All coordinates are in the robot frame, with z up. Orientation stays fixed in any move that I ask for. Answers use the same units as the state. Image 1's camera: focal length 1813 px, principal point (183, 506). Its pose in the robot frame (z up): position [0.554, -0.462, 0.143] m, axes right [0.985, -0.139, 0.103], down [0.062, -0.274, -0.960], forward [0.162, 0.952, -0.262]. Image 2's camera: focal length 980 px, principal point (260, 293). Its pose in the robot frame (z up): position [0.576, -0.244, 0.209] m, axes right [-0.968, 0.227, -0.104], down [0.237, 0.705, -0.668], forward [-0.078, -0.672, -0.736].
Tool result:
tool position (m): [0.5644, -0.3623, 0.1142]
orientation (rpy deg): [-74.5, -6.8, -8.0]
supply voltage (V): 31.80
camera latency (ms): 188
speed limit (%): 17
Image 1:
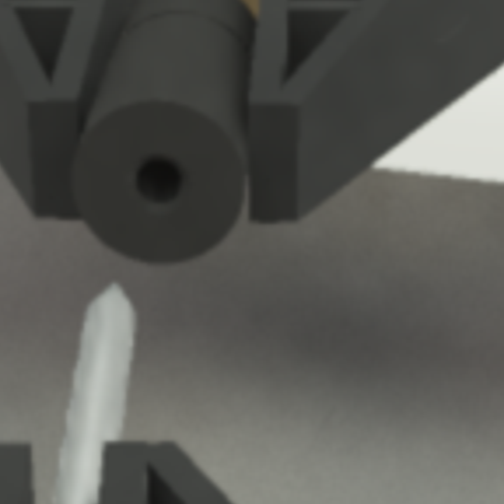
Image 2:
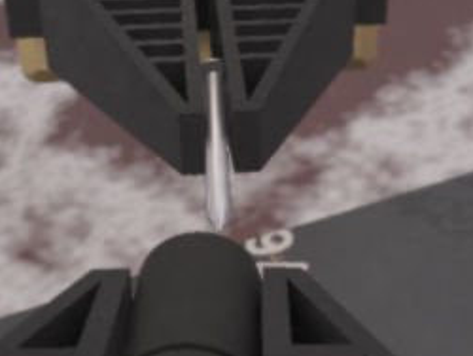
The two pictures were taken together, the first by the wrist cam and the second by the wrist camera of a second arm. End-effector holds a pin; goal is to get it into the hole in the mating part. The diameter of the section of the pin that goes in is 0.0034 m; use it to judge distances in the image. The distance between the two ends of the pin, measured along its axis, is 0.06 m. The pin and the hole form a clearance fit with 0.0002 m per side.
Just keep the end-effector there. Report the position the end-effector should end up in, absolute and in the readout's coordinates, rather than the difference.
[0.5644, -0.3623, 0.1142]
